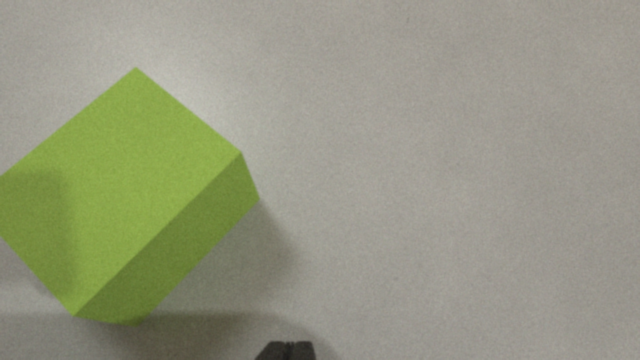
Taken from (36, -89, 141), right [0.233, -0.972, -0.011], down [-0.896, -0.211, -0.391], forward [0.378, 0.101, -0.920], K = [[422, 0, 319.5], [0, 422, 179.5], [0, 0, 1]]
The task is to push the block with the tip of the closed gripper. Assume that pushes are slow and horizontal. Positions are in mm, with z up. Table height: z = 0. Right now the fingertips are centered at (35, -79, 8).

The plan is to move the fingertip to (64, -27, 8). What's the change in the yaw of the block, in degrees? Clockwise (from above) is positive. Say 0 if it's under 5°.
0

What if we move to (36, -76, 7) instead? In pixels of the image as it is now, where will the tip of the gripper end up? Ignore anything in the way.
(283, 349)

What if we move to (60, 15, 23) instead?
(11, 191)

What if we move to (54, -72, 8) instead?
(285, 284)
